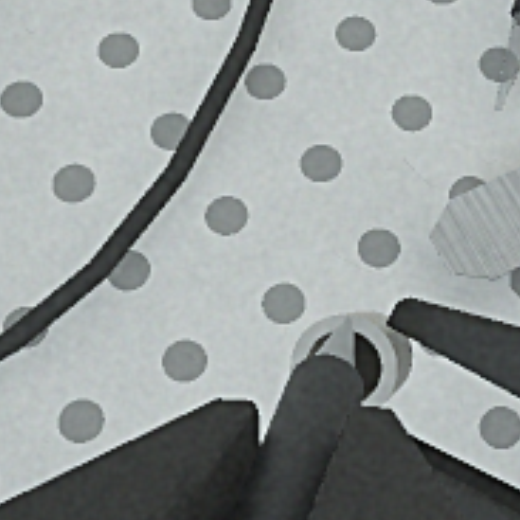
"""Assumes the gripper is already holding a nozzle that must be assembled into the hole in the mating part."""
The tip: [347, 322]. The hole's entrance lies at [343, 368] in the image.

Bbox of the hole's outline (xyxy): [305, 330, 381, 405]
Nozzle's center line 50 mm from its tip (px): [297, 478]
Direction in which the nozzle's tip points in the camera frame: [-0.01, -0.34, 0.94]
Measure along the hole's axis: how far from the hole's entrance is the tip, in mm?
Hard to tell from nearly end-on: probably 0 to 13 mm. A look from the side would help.
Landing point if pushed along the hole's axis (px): [349, 321]
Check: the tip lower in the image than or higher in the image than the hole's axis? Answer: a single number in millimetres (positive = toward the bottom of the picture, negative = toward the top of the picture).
-7
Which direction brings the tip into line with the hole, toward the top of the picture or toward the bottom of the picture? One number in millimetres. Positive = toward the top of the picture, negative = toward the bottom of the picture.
-7
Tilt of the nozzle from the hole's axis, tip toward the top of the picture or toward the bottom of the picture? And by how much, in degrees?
Up, 17°
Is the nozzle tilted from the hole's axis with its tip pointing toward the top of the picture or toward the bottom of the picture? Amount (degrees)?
Up, 17°
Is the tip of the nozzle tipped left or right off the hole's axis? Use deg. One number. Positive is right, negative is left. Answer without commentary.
-1
